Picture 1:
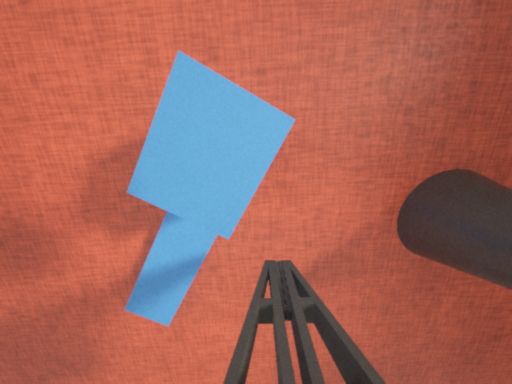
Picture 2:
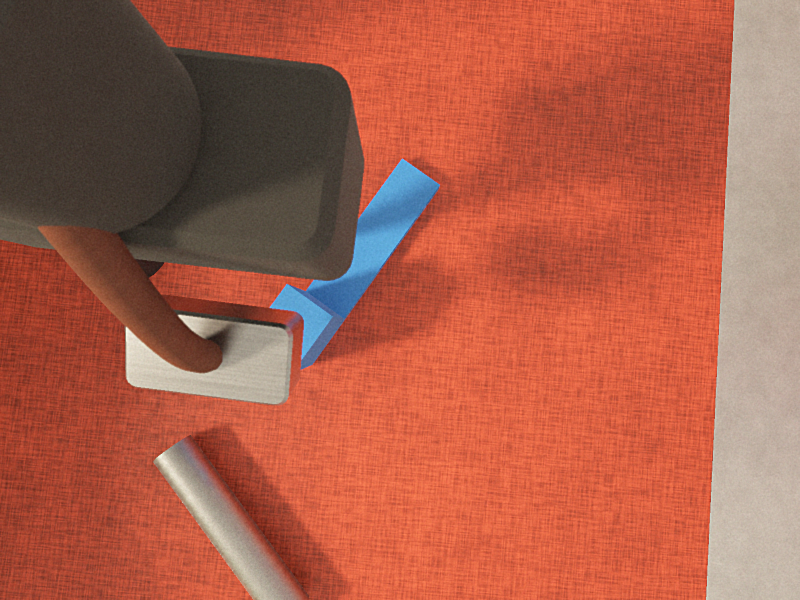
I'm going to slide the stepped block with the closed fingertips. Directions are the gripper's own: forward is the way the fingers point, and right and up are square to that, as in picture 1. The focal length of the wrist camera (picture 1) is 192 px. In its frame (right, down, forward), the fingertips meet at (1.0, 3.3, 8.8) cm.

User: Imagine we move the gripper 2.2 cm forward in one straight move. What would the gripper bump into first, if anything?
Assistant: Nothing

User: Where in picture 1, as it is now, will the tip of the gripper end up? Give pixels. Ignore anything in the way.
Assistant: (273, 239)

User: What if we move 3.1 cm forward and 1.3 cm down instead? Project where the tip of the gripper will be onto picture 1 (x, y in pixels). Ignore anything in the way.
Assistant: (271, 250)

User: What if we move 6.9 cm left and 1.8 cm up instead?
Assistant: (118, 231)

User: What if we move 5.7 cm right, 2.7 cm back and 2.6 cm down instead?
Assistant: (440, 371)
